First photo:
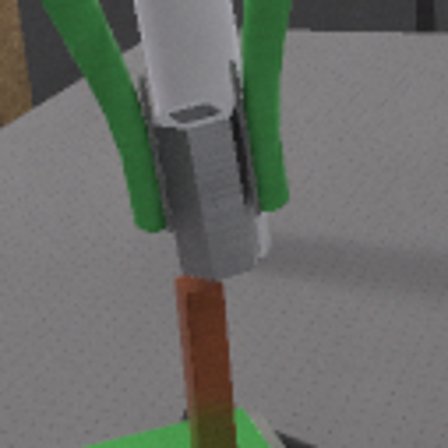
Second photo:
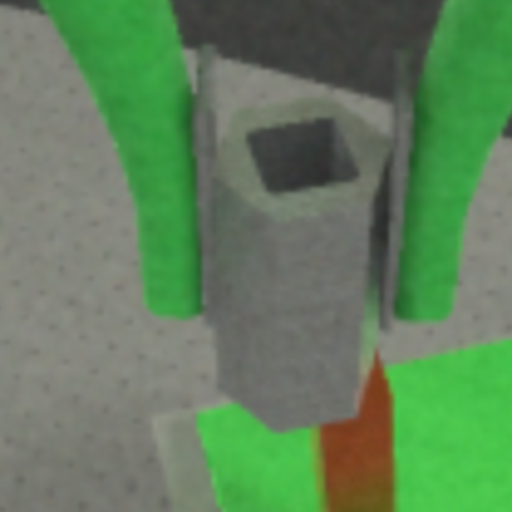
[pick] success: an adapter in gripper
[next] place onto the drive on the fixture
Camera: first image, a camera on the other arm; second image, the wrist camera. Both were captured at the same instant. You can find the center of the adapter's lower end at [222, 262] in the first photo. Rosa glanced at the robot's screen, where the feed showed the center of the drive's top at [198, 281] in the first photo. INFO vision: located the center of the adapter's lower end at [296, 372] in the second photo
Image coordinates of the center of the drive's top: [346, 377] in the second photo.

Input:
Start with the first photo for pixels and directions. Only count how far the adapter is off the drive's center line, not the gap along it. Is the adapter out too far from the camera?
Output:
Yes
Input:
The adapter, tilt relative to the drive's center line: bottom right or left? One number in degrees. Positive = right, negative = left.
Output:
+5
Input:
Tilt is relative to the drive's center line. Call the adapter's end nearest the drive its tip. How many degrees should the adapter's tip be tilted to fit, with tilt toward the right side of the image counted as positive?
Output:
-5°
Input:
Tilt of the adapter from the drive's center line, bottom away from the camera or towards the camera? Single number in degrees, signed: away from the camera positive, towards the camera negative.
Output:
0
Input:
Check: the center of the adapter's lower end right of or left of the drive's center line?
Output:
right
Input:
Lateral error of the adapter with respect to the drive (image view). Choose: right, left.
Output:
Right
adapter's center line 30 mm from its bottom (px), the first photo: [200, 141]
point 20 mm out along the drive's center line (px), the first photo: [191, 201]
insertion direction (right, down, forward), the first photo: [0.08, 0.91, 0.40]
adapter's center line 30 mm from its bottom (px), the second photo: [300, 199]
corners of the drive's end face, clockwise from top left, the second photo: [299, 357], [373, 340], [394, 397], [318, 415]
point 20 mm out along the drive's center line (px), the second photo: [338, 269]
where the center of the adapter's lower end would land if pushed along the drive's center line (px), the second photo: [298, 389]
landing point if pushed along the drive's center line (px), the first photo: [223, 276]
